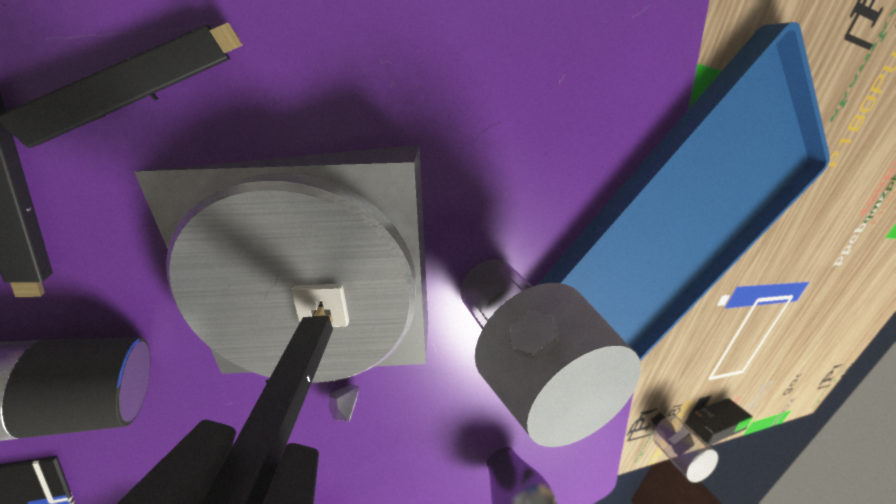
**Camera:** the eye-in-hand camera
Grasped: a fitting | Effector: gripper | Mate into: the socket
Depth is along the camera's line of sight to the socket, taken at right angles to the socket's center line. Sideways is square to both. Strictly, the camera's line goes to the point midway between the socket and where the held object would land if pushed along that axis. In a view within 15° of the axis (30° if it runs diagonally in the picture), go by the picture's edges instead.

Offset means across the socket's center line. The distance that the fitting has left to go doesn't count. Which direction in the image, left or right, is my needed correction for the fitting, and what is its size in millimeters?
Left, 1.3 mm
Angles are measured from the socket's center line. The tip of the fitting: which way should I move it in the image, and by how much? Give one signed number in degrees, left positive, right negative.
2.1°
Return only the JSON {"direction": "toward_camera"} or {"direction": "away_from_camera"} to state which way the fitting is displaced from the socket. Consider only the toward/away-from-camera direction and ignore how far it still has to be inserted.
{"direction": "toward_camera"}
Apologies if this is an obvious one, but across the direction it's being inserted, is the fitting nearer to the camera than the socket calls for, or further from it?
nearer
